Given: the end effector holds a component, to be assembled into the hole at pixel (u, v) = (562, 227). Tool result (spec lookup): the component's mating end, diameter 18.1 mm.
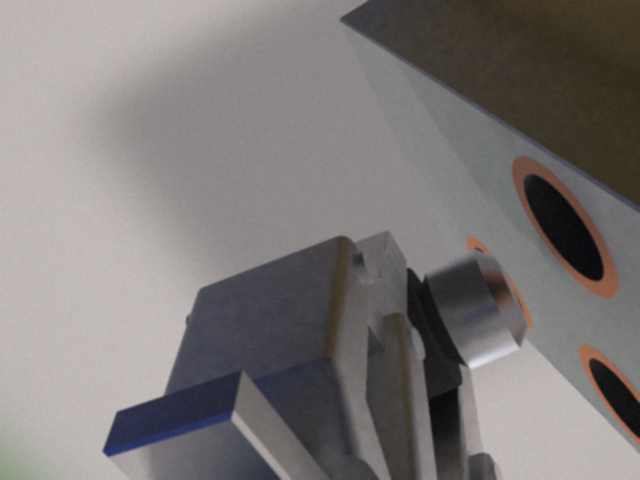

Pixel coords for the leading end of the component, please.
[512, 291]
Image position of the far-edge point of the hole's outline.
[547, 238]
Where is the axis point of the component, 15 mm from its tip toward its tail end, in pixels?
[429, 327]
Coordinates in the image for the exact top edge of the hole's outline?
[525, 175]
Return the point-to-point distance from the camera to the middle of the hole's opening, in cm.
12.2 cm
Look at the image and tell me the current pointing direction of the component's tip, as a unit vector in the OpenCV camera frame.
[0.88, -0.42, -0.22]
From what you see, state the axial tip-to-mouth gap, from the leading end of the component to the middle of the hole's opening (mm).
7.8 mm
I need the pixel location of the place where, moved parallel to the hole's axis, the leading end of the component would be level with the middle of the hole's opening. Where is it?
[551, 266]
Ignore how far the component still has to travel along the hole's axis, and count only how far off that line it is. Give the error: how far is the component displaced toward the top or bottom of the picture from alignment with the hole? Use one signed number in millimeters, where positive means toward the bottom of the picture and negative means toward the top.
+4.1 mm
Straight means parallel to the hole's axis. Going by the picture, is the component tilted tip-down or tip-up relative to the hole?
tip-down
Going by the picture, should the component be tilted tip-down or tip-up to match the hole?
tip-up
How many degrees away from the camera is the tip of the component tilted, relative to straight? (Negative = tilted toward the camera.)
-14°
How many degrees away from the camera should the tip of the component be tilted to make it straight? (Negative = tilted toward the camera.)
14°
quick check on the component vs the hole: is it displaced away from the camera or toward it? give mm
away from the camera, 16.8 mm
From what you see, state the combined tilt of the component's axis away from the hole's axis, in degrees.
17 deg
